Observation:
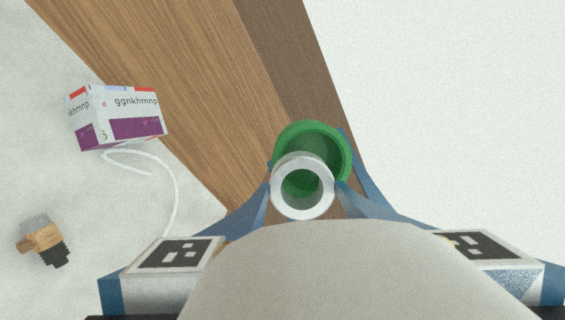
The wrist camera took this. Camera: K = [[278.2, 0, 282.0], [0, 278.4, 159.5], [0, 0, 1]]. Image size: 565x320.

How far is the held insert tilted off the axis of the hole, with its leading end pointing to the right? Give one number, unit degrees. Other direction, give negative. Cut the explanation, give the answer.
1
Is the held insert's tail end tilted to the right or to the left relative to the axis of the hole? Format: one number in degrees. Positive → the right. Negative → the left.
-1
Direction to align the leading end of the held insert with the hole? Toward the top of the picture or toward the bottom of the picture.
up
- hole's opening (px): x=311, y=162
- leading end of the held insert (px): x=300, y=180
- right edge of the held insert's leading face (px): x=330, y=180
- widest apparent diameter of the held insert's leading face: 59 px
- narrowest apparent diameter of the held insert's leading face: 57 px
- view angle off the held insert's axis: 14°
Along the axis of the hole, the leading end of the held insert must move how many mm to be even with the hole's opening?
Hard to tell from nearly end-on: roughly 0 to 11 mm. A look from the side would settle it.
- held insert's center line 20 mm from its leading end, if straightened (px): x=302, y=189
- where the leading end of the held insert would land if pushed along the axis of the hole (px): x=299, y=178
